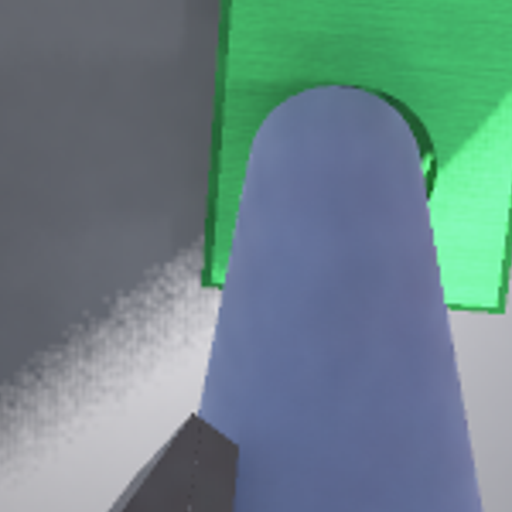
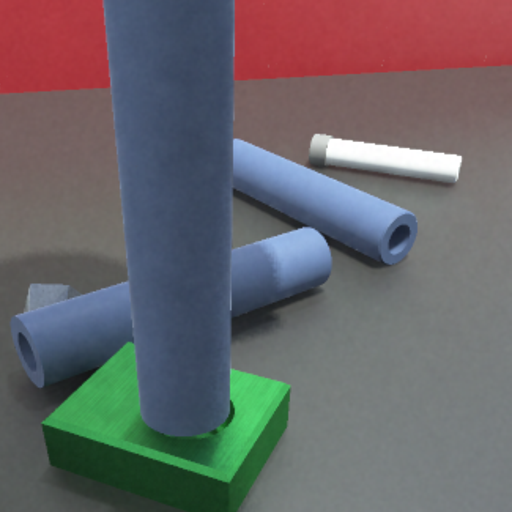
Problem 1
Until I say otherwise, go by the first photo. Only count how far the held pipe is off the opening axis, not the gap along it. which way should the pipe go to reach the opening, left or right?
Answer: right
